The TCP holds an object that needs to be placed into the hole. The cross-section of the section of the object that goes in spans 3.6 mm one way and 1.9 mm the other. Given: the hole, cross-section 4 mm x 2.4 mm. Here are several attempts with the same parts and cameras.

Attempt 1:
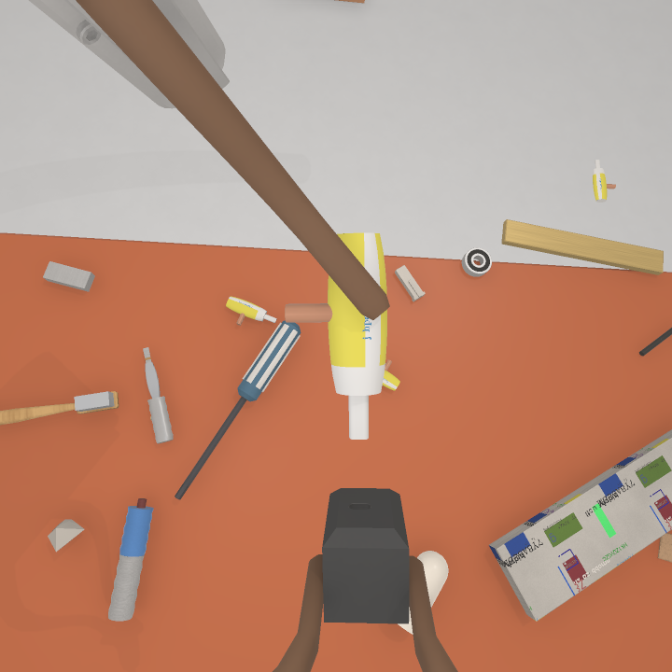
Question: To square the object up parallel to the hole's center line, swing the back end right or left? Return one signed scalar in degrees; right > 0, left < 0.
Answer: 0
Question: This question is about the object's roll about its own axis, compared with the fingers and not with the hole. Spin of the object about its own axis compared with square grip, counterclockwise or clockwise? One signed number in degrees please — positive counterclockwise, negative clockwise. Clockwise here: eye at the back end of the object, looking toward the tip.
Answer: 0
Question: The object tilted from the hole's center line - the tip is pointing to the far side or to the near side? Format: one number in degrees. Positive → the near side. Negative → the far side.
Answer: 0
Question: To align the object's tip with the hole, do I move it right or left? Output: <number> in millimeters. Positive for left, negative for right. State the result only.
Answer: 0.0
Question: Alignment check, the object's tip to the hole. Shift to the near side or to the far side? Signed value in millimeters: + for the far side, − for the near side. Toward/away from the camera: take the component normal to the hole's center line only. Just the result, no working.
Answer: 0.0
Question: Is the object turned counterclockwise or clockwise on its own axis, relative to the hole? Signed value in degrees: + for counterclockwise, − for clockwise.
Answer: 0
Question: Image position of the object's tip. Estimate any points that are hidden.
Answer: [359, 438]
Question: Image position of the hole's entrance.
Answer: [359, 506]
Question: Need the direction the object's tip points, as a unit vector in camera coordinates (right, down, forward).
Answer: [0.02, 0.99, 0.13]

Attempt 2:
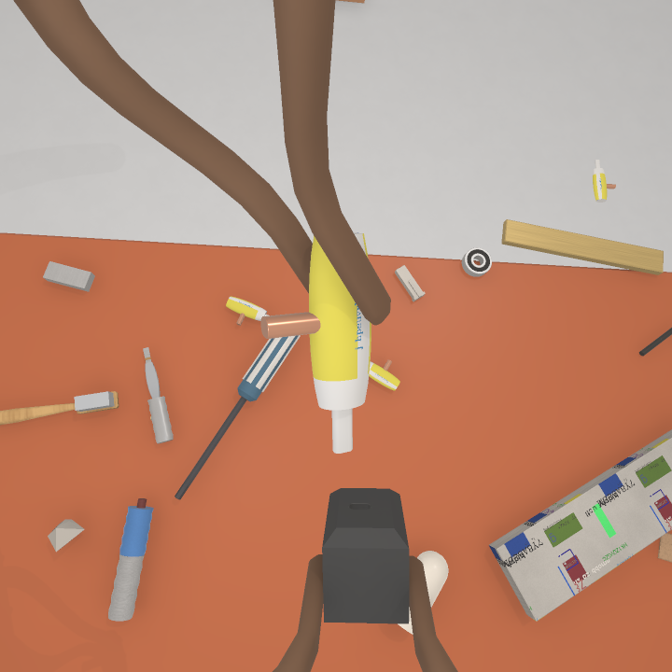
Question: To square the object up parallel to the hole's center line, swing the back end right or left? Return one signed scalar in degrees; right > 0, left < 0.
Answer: 0
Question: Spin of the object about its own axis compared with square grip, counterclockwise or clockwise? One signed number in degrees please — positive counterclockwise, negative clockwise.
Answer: -17
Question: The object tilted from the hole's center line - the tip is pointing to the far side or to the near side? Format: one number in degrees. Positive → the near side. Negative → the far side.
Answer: -6
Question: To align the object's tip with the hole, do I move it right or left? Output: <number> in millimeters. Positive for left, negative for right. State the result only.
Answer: -2.9
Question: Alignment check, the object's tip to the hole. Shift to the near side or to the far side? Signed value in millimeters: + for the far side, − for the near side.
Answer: +5.1
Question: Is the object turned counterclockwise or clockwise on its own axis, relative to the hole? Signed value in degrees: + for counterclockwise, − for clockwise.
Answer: +26
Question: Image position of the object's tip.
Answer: [342, 450]
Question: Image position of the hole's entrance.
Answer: [359, 506]
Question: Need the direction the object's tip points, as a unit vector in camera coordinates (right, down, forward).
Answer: [0.02, 0.97, 0.24]

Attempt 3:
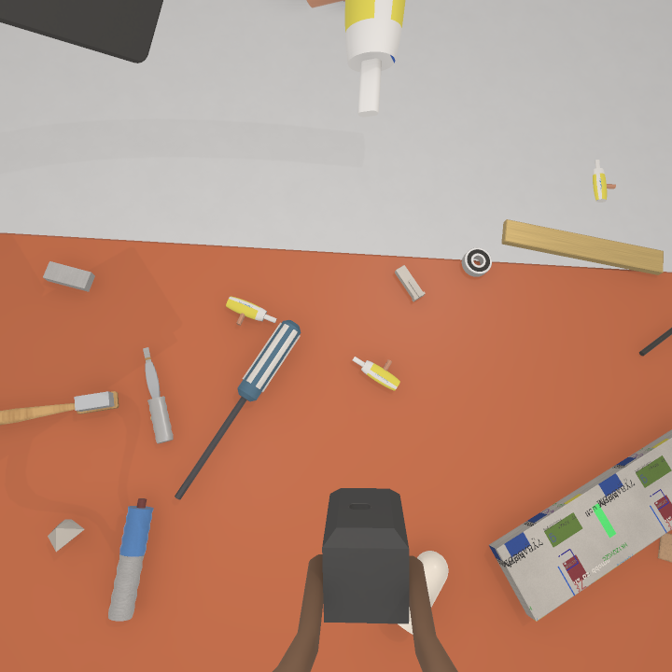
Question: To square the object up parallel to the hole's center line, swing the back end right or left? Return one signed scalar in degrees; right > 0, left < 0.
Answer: -4
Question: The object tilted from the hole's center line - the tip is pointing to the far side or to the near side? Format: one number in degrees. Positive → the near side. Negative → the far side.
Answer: +9
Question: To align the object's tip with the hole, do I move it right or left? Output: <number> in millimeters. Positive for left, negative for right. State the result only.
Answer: +2.2
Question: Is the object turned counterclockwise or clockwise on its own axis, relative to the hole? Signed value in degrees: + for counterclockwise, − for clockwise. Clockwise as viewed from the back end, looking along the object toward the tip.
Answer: -20
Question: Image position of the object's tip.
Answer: [368, 113]
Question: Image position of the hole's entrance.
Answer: [359, 506]
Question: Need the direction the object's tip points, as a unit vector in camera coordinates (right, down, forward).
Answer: [-0.06, 1.00, -0.02]

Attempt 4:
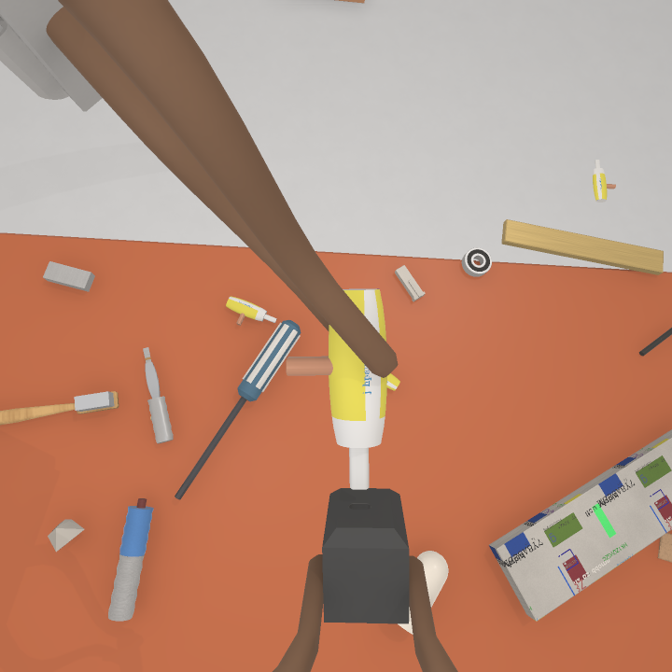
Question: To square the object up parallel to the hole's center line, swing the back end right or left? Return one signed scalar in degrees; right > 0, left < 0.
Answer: 0
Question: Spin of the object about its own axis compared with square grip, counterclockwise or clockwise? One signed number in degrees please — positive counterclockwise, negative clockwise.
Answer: -20
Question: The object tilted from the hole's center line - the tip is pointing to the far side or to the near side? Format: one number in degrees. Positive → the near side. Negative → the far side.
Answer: 0
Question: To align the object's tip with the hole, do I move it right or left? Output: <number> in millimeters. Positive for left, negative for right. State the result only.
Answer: 0.0
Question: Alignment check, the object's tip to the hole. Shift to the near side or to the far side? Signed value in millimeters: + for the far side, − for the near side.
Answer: 0.0
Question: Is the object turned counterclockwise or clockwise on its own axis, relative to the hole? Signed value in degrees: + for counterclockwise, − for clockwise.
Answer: 0
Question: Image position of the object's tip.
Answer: [359, 487]
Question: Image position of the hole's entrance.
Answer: [359, 506]
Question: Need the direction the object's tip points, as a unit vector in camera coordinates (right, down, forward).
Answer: [0.02, 0.99, 0.13]

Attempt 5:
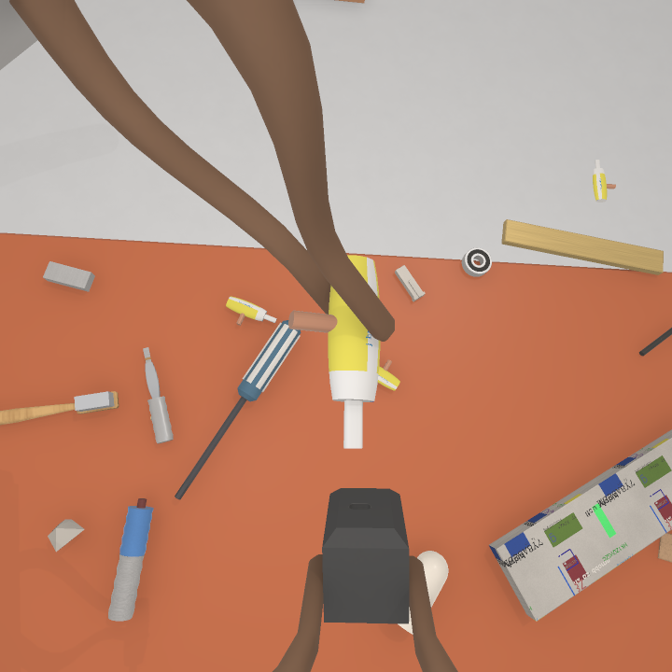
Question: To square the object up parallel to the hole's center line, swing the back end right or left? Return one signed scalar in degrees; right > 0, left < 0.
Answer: -1
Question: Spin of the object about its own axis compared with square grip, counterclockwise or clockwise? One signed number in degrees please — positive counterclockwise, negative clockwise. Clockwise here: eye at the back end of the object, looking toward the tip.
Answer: -18
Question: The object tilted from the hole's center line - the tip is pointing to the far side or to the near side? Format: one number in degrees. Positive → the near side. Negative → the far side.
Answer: +21
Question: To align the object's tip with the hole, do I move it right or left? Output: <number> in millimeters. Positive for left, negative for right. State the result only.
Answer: -1.1
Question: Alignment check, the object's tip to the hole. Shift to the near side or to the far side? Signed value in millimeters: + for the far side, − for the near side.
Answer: +0.1
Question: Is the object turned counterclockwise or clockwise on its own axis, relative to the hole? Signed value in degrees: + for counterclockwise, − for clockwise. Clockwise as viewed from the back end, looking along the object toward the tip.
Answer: +23
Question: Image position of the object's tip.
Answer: [353, 448]
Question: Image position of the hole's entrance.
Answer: [359, 506]
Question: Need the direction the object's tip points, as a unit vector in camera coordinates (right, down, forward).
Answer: [-0.02, 0.97, -0.23]

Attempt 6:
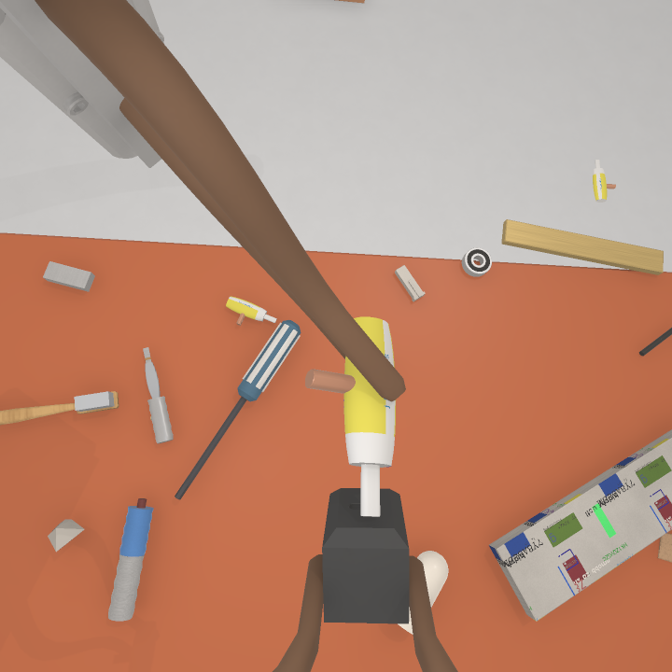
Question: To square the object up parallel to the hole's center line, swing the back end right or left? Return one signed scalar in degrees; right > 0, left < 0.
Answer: -1
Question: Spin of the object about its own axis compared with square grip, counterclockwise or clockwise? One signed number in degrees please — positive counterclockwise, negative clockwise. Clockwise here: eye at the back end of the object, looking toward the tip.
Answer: +13
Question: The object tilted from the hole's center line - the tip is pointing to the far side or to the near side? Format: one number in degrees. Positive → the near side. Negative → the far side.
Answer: +30
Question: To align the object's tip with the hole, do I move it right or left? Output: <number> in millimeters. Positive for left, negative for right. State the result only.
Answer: +1.9
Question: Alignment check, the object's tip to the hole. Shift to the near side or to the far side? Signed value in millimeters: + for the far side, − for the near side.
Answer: +5.9
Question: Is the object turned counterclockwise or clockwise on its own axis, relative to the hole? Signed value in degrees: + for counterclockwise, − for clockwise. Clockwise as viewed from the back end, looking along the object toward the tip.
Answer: +29
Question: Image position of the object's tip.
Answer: [370, 516]
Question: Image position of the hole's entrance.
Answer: [359, 506]
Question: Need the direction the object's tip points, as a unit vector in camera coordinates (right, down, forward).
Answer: [-0.02, 0.93, -0.37]

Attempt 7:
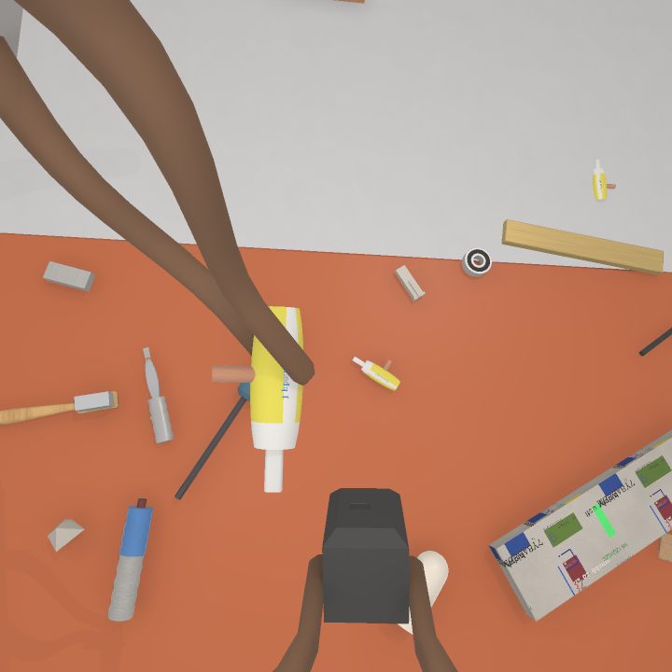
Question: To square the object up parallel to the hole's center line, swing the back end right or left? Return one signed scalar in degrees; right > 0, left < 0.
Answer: -3
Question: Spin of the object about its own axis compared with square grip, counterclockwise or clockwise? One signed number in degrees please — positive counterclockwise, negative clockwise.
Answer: -28
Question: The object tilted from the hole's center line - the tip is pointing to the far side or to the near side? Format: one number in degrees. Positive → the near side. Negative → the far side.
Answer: +10
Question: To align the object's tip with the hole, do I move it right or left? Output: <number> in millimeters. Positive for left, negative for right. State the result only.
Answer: -16.6
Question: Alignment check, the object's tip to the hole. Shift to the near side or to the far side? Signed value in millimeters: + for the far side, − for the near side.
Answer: -7.0
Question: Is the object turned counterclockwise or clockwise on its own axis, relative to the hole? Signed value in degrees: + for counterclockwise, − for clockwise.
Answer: +11
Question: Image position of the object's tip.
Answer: [273, 491]
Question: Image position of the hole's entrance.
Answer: [359, 506]
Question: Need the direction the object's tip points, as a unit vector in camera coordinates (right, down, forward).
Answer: [-0.03, 1.00, -0.05]

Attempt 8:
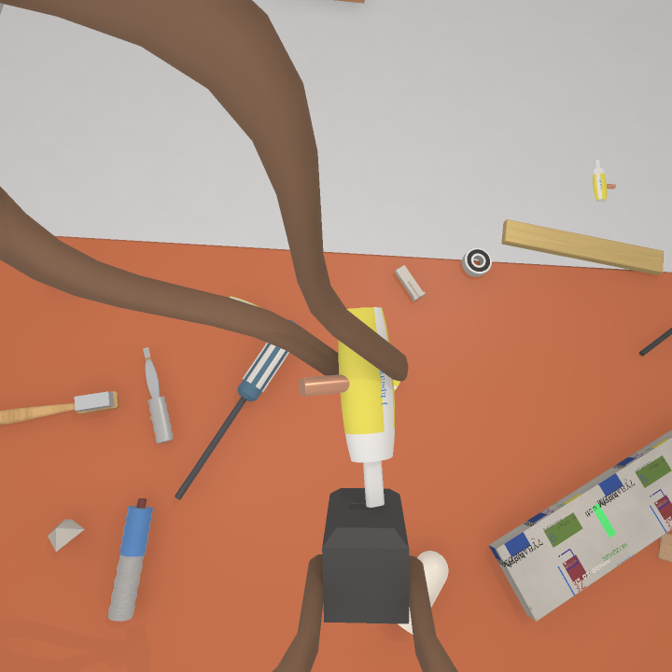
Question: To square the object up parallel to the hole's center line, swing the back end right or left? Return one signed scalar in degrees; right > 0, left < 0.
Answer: +3
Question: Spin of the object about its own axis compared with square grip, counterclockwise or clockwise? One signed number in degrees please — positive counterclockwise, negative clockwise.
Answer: -27
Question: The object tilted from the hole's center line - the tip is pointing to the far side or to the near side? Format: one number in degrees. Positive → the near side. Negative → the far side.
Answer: +9
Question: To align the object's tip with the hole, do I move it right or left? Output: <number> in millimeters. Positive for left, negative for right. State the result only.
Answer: +2.9
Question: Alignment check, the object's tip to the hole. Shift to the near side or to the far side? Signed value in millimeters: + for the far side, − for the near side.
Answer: +0.1
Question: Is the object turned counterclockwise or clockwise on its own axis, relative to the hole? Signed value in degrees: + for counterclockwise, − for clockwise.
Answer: +24
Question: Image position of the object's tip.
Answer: [375, 505]
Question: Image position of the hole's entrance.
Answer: [359, 506]
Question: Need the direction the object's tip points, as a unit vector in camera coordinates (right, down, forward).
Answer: [0.07, 1.00, -0.03]
